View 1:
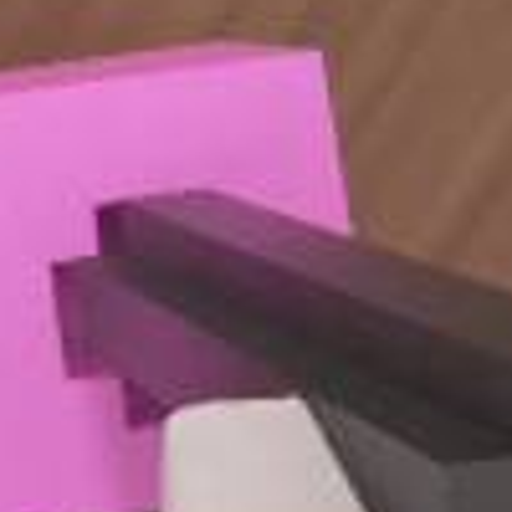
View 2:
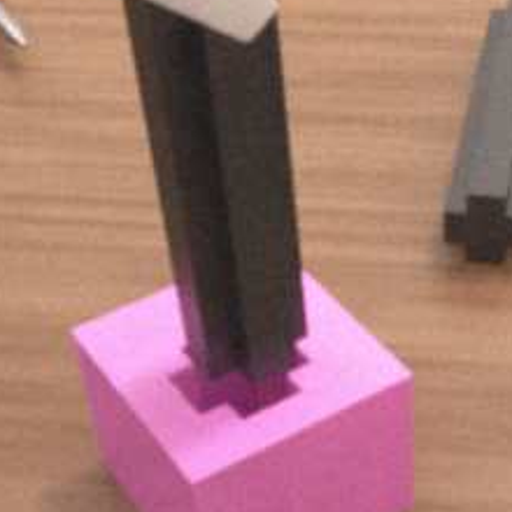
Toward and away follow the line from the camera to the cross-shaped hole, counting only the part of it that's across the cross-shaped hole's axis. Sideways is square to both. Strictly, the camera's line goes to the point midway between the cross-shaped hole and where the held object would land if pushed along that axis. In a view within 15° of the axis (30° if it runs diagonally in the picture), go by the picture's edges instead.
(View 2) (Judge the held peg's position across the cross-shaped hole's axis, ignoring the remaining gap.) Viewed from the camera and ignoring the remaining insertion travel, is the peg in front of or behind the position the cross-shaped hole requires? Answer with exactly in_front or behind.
behind
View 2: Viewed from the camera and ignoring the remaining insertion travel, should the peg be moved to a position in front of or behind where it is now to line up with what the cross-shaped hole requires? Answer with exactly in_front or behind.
in_front
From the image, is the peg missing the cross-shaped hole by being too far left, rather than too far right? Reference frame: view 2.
No
